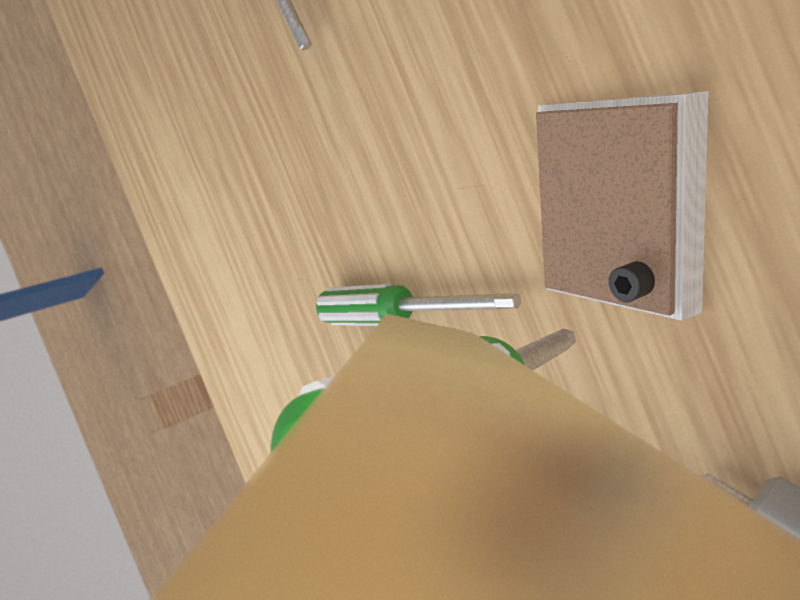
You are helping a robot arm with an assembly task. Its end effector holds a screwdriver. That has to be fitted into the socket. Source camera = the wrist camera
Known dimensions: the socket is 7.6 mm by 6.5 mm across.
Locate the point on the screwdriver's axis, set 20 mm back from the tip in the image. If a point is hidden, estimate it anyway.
x=550, y=346
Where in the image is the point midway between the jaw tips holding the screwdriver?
x=408, y=408
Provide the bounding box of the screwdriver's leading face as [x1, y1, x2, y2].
[558, 329, 574, 346]
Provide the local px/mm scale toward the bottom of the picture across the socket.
2.9
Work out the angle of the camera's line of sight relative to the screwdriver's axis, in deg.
15
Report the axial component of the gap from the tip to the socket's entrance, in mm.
31
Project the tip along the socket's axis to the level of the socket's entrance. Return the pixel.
x=625, y=311
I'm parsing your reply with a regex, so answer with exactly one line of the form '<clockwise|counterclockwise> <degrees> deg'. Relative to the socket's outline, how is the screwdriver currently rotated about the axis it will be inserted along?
clockwise 10 deg
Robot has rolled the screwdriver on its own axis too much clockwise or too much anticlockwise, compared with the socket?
clockwise
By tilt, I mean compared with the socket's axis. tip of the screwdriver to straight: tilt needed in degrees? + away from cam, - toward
-31°
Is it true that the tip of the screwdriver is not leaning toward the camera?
Yes
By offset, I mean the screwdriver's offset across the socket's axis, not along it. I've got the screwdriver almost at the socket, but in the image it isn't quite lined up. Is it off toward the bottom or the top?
bottom
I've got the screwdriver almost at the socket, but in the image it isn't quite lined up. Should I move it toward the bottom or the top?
top
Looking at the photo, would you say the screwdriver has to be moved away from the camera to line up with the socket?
No
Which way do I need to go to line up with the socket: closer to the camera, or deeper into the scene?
Closer to the camera.
